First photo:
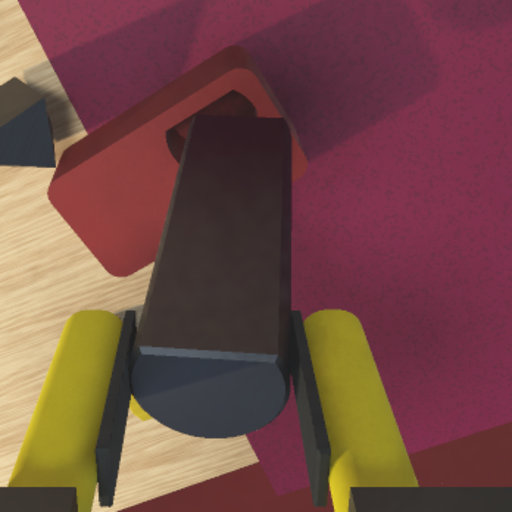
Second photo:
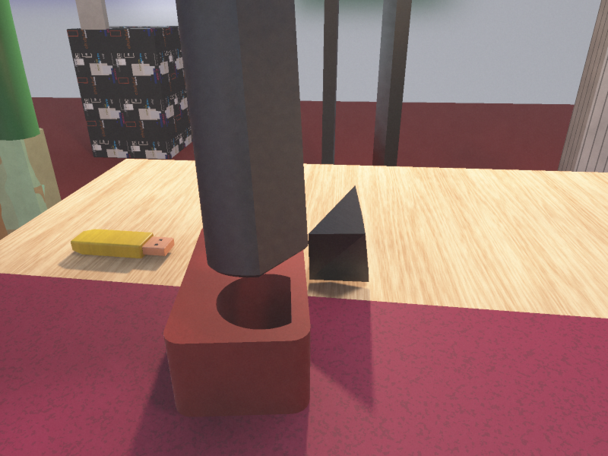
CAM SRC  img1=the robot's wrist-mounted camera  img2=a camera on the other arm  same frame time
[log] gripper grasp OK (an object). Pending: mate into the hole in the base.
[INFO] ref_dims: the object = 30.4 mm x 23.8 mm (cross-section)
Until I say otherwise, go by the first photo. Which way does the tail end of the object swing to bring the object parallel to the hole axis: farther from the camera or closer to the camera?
Closer

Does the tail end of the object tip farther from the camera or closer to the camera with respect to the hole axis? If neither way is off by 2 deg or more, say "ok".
Farther

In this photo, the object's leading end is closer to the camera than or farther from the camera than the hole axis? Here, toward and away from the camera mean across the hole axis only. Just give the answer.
Closer

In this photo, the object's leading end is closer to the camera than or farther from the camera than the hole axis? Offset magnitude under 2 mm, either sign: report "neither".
Closer

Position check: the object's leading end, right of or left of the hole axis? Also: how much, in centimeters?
0.7 cm right

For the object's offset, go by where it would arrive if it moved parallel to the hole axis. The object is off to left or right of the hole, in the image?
Right

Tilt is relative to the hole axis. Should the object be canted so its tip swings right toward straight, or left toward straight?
Left

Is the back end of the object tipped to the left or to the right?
left

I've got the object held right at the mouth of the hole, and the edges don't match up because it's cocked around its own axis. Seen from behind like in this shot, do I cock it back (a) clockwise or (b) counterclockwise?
b

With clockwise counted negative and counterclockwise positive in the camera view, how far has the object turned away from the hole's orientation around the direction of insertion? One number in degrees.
-32°
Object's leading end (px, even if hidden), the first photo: [239, 141]
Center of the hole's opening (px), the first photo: [213, 132]
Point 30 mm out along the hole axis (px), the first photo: [217, 170]
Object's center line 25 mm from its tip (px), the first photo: [233, 187]
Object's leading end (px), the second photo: [261, 258]
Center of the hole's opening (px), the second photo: [263, 298]
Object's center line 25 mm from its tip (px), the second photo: [253, 172]
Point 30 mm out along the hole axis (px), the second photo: [259, 214]
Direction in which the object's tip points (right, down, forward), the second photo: [0.06, 0.96, 0.27]
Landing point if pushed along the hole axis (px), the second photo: [263, 314]
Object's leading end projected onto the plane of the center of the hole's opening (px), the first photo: [235, 119]

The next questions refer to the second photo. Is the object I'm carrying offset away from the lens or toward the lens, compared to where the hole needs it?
It's offset toward the lens.

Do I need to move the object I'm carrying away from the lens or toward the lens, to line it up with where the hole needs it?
I need to move it away from the lens.
